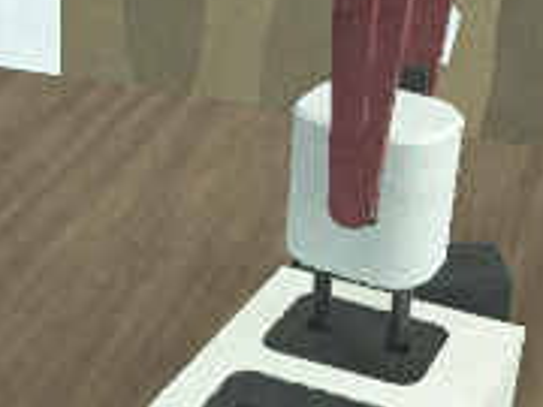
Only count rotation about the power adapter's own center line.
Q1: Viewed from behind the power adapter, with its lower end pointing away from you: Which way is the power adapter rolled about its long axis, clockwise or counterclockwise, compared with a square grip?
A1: clockwise
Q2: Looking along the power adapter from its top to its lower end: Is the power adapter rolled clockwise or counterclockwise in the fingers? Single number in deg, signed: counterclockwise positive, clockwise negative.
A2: -6
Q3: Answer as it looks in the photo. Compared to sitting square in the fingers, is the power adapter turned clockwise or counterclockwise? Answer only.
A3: clockwise
